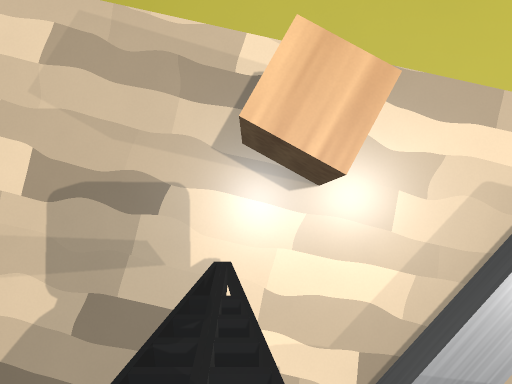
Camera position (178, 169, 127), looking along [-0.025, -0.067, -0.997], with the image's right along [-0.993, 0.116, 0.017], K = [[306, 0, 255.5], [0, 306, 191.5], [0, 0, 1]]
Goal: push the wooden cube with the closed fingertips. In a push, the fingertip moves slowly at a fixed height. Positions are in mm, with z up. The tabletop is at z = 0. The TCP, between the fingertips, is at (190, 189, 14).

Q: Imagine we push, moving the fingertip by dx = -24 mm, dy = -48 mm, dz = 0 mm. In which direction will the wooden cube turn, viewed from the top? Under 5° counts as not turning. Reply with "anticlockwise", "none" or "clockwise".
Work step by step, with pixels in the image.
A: The push goes from (222, 272) to (272, 137).
In the image, it goes mostly up.
The center of mass is at (309, 112). Projected to the push's height, it's at (307, 116).
The push's line passes left of the center of mass.
Pushing up, left of the center of mass, turns it clockwise.
Answer: clockwise

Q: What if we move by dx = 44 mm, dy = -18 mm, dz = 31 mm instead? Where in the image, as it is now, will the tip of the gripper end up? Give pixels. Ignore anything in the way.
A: (38, 246)
